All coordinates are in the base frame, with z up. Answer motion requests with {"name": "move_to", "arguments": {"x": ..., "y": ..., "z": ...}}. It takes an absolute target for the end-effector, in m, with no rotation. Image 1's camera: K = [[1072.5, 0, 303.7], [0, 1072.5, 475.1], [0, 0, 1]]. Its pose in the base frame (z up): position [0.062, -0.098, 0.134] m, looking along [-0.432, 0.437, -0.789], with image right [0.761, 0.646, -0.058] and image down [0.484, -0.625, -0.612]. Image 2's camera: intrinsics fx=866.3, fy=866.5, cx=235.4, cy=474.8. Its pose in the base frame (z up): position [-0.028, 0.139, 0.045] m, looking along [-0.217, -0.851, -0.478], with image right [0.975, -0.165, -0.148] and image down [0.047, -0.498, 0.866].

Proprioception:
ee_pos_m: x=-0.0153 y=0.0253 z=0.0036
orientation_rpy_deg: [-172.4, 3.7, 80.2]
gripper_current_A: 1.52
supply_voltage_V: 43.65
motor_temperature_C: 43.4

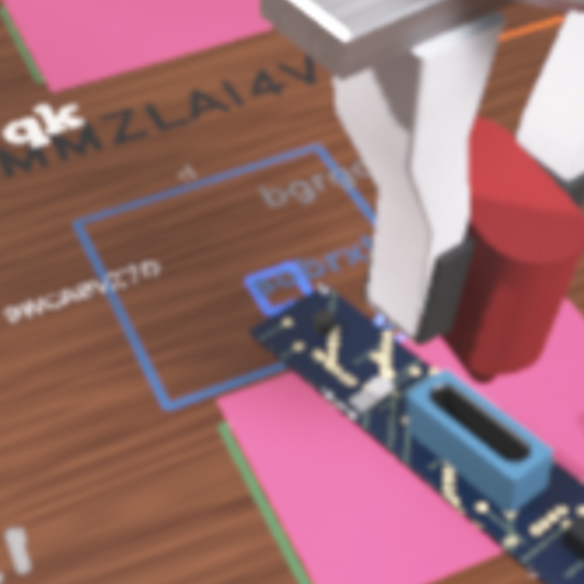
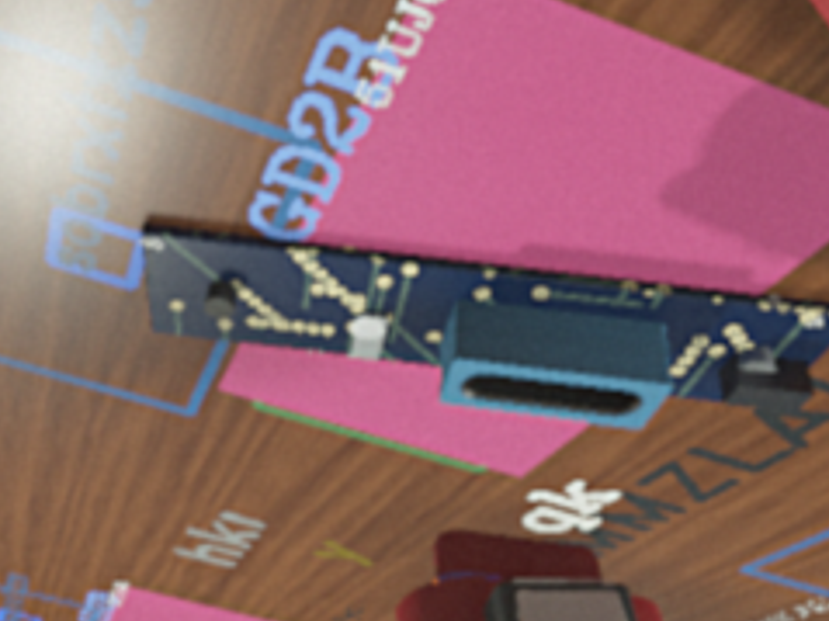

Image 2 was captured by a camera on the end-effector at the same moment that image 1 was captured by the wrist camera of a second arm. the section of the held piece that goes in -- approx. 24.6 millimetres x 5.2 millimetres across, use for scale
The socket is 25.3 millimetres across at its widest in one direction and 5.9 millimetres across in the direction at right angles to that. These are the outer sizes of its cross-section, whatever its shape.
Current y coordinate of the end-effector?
0.0253
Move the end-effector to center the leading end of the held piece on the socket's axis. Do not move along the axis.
{"name": "move_to", "arguments": {"x": -0.0104, "y": 0.0288, "z": 0.0036}}
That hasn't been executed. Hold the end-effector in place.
{"name": "move_to", "arguments": {"x": -0.0153, "y": 0.0253, "z": 0.0036}}
